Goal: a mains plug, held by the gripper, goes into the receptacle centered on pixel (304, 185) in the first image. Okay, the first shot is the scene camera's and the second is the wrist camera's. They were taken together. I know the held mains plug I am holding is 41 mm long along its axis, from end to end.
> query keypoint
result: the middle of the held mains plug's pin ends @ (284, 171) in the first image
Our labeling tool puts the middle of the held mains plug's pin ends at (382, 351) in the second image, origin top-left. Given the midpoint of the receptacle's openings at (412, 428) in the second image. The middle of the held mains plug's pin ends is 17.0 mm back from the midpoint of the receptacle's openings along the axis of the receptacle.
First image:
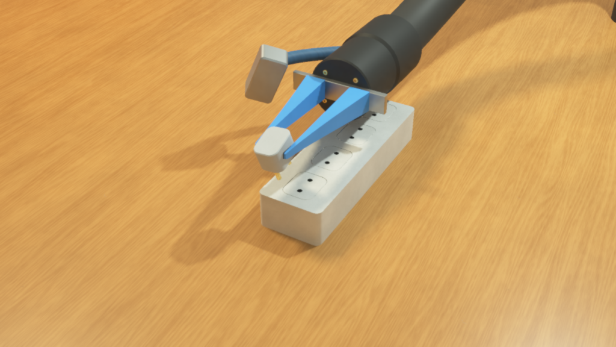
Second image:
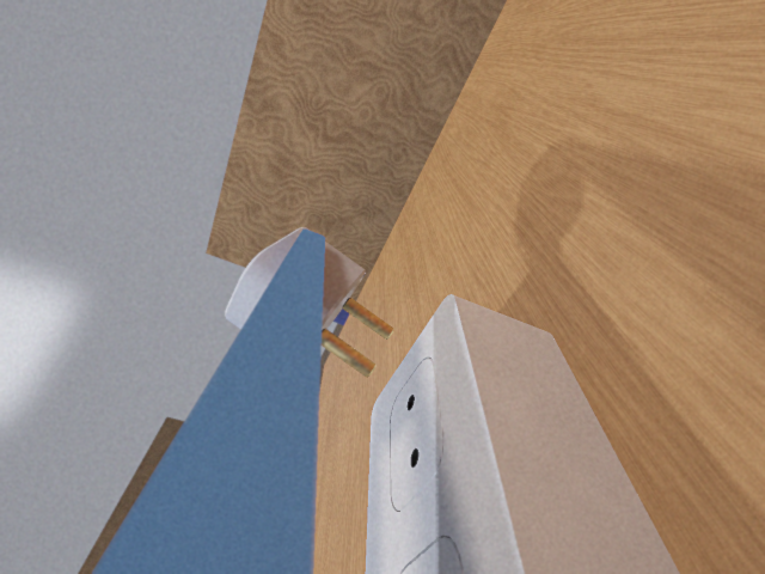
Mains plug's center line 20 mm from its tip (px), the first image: (278, 156)
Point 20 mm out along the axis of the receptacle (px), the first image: (304, 167)
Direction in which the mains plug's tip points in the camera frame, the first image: [0.25, 0.64, 0.72]
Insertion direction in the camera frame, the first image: [0.00, 0.82, 0.58]
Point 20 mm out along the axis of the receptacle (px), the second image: (350, 409)
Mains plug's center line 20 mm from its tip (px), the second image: (326, 311)
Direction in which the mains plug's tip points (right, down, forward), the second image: [0.81, 0.58, 0.01]
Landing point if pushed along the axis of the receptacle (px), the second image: (434, 369)
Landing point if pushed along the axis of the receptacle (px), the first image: (284, 186)
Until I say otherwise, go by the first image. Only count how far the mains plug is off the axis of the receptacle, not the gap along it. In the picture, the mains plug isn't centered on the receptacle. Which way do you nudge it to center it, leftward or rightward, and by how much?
Rightward, 19 mm
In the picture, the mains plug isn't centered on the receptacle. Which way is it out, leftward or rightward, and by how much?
Leftward, 19 mm
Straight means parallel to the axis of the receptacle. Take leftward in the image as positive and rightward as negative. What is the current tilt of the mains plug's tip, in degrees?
-15°
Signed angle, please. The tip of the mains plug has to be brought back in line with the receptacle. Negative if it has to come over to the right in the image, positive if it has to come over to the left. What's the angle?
15°
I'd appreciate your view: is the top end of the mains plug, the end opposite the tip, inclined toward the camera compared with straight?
Yes
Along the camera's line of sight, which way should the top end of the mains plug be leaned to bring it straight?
Away from the camera
